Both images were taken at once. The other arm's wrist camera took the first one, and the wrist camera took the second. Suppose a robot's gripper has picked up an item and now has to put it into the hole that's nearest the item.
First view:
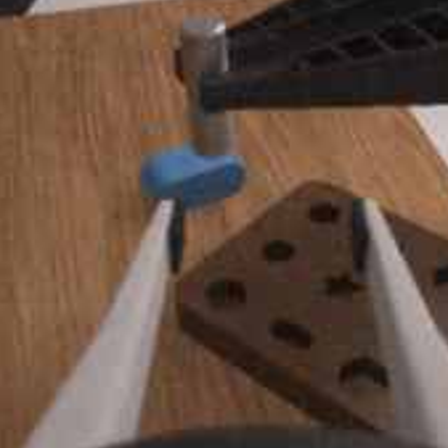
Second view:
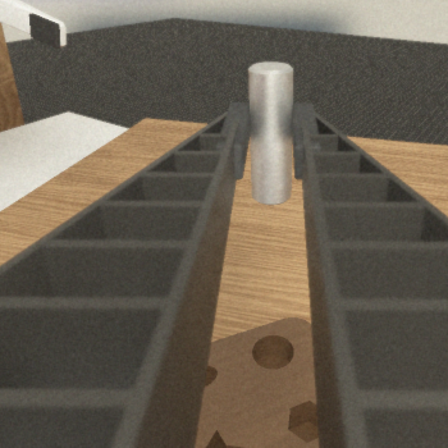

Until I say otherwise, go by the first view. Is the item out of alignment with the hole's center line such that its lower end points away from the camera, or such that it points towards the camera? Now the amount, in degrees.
away, 0.1°
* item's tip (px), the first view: [212, 148]
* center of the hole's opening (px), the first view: [226, 294]
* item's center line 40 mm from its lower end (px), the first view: [202, 38]
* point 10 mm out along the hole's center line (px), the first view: [224, 275]
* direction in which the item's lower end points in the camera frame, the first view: [0.02, 0.74, 0.67]
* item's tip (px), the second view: [271, 196]
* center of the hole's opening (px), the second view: [273, 351]
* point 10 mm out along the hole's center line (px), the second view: [273, 332]
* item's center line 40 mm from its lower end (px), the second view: [271, 81]
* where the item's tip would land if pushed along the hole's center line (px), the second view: [272, 349]
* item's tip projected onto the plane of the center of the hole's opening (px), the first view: [224, 295]
